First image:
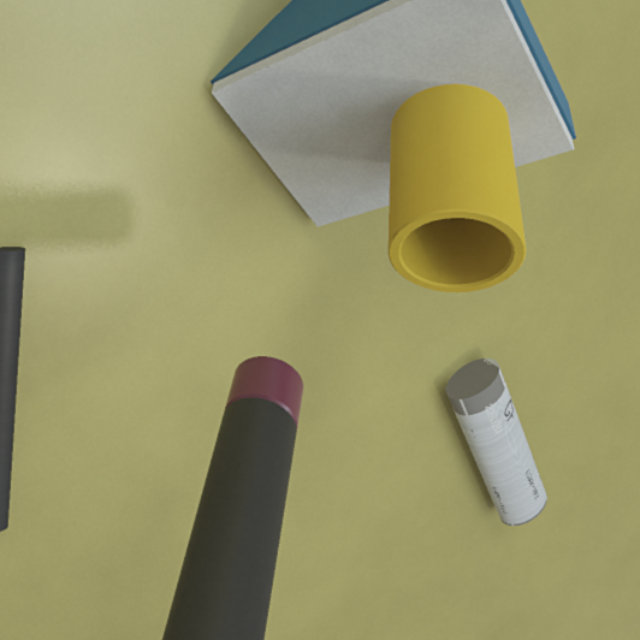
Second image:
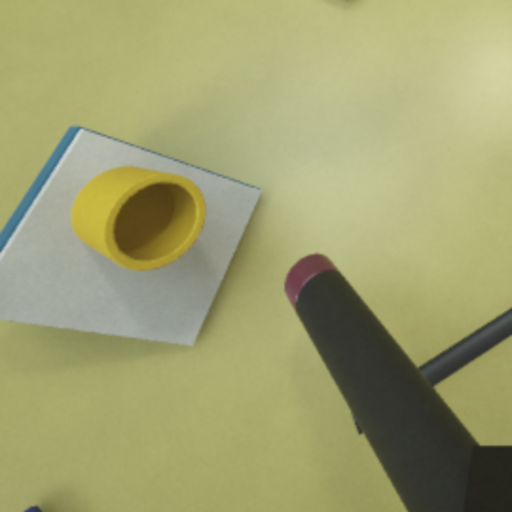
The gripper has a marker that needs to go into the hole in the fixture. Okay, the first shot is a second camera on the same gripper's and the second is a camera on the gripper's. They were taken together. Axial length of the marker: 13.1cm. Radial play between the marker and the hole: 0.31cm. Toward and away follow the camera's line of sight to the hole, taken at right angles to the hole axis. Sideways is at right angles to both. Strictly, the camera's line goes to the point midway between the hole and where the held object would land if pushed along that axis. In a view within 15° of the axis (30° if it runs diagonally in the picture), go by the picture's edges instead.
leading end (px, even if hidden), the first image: [269, 379]
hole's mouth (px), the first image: [455, 254]
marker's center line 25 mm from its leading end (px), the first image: [249, 472]
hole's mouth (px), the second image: [157, 221]
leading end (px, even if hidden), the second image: [309, 277]
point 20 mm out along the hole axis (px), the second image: [182, 230]
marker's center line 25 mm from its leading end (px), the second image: [337, 319]
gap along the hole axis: 24.8 mm
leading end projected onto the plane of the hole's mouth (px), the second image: [270, 263]
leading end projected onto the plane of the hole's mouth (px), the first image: [281, 287]

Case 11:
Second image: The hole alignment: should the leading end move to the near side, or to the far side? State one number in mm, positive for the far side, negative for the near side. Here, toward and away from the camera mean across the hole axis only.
-39.1

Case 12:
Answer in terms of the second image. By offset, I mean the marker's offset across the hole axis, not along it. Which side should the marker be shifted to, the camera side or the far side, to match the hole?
The camera side, 39.1 mm.

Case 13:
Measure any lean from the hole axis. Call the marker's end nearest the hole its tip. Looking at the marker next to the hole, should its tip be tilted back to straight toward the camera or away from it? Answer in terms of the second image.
Its tip should be tilted back toward the camera.

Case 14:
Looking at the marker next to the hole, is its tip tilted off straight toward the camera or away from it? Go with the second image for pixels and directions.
Its tip is tilted off away from the camera.

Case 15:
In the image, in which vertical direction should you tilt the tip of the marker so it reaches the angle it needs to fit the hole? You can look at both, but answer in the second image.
Down

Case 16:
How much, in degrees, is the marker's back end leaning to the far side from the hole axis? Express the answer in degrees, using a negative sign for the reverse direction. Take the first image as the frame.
-15.9

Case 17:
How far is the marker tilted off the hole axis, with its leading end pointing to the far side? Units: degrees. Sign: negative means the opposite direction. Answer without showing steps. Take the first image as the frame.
15.9

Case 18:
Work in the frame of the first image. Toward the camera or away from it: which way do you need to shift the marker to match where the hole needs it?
Toward

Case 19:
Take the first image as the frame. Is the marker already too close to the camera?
No
